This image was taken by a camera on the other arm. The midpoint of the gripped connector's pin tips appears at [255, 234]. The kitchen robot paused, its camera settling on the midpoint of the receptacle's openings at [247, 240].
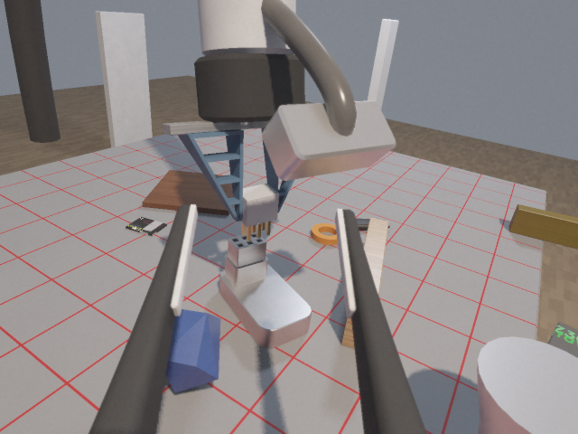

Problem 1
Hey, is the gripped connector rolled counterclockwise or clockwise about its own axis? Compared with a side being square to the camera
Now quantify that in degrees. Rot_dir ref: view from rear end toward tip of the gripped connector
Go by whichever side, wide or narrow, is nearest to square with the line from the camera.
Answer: Counterclockwise, 30 deg
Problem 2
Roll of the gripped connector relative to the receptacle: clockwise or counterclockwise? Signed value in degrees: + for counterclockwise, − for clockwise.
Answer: -1
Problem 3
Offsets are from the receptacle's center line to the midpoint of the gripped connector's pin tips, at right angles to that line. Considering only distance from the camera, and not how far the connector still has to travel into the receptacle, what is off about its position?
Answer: It is too close to the camera
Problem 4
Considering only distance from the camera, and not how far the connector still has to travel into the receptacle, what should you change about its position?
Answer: Move it farther from the camera
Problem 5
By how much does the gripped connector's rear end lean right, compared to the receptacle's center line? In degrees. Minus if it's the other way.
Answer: -1
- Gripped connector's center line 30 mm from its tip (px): [257, 199]
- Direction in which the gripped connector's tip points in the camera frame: [-0.07, 0.85, 0.52]
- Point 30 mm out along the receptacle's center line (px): [249, 204]
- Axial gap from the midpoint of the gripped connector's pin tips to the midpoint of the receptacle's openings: 7.4 mm
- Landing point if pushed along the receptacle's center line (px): [255, 243]
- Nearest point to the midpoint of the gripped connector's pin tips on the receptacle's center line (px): [247, 231]
